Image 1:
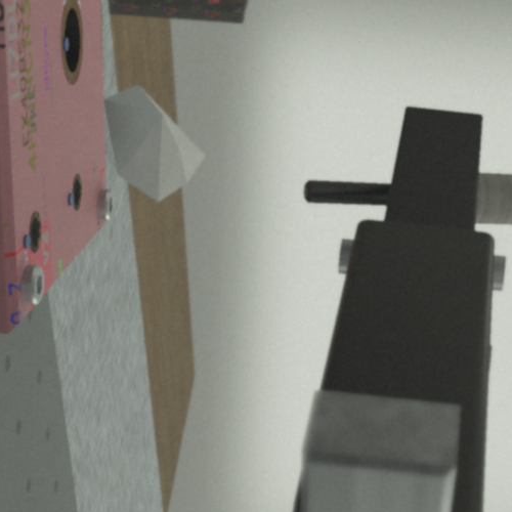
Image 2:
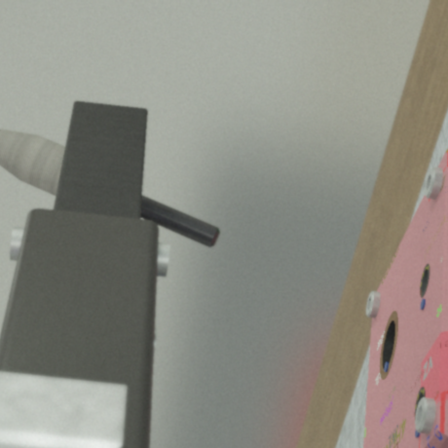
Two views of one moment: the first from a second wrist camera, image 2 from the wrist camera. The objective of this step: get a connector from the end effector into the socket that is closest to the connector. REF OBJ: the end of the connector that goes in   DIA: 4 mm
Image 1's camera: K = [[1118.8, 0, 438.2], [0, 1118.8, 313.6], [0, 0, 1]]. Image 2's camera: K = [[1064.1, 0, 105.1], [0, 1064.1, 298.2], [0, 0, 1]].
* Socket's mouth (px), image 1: (76, 192)
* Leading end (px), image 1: (305, 191)
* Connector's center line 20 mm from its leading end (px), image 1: (417, 195)
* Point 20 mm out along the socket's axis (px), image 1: (199, 199)
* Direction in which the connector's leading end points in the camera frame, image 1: [-0.94, 0.00, -0.33]
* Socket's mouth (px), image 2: (424, 280)
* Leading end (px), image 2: (217, 239)
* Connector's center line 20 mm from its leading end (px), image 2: (117, 196)
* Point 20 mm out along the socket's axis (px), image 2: (312, 261)
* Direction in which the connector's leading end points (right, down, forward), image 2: [0.90, 0.40, -0.16]
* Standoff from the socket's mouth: 37 mm
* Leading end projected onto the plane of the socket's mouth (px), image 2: (422, 274)
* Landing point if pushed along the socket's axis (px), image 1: (80, 177)

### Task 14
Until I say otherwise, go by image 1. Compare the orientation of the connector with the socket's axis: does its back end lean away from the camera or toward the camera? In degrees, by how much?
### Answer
15° away

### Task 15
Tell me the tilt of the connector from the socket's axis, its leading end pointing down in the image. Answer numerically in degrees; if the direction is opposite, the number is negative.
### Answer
1

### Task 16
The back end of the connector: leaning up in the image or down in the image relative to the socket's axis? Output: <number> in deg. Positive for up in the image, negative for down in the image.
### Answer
1

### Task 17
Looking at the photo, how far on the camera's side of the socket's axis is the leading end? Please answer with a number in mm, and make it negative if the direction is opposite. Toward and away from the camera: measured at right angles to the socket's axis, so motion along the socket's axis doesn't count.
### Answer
-2

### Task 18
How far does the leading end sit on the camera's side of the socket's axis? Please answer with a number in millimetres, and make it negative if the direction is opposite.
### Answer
-2
